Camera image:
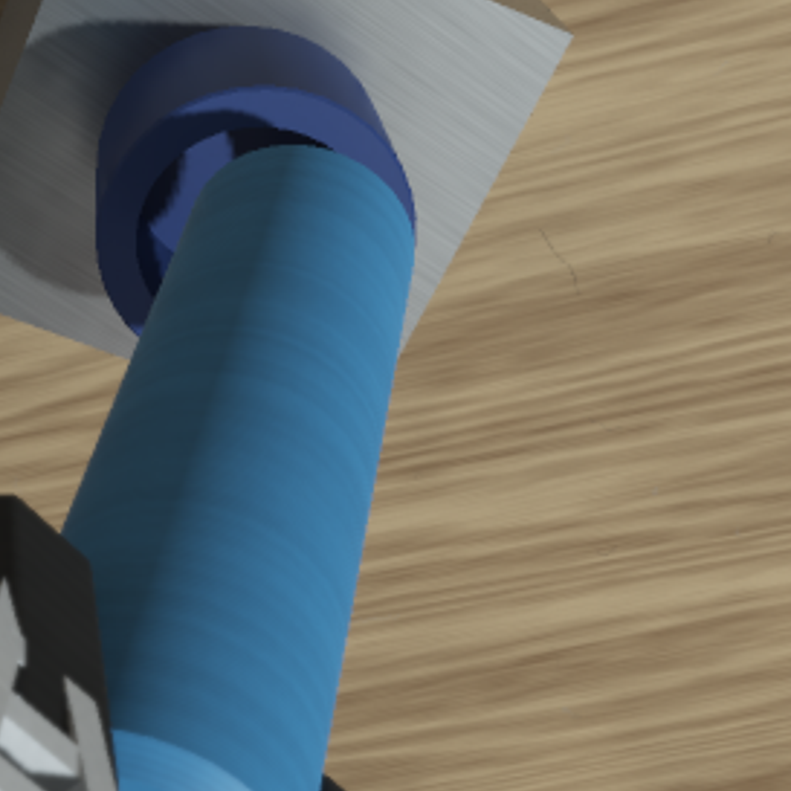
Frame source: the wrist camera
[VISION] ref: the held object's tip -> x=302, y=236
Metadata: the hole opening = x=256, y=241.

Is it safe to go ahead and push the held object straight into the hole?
No. Swing the held object's back end 16° right and 5° towards the camera, pivoting on its leading end. Move the held object 5 mm left and 2 mm away from the camera. Then push it straight in.
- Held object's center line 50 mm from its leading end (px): x=212, y=548
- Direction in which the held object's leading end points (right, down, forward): [0.24, -0.56, 0.79]
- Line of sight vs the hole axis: 24°
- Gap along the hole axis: 7 mm
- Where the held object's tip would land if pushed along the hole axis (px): x=295, y=212
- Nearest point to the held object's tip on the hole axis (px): x=261, y=266
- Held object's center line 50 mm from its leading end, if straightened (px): x=371, y=483
